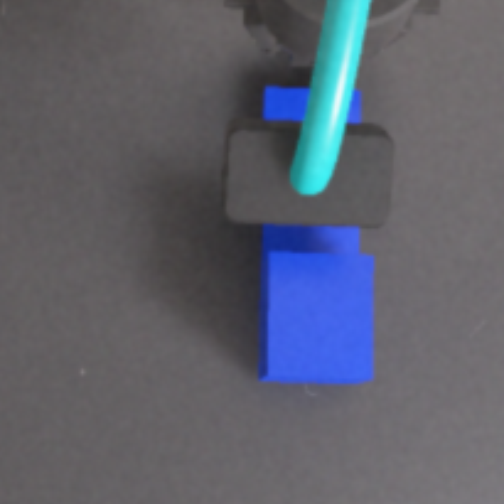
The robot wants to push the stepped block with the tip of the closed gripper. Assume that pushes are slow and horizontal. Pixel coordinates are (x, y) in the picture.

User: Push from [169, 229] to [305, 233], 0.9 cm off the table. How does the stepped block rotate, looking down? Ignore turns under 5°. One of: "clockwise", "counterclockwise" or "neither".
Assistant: clockwise
